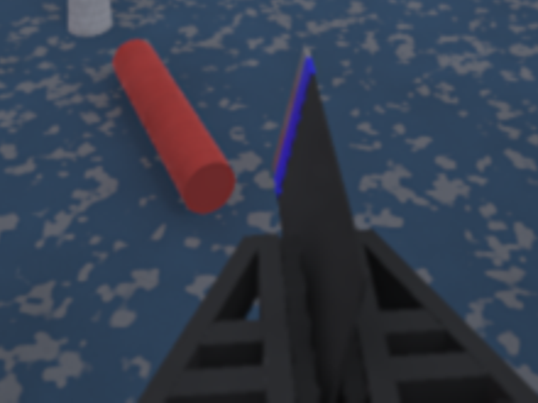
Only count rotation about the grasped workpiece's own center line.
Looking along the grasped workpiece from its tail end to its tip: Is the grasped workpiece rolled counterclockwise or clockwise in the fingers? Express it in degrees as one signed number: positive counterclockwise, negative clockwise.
-15
